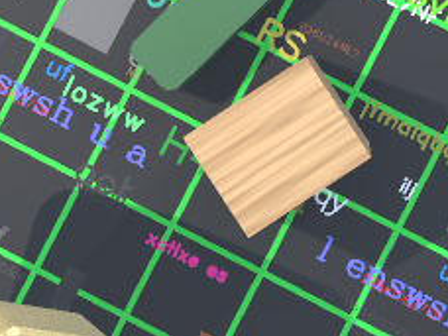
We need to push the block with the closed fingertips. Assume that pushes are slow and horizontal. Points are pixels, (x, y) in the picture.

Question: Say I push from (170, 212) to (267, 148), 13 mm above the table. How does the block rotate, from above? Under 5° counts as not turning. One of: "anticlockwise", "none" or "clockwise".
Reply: none
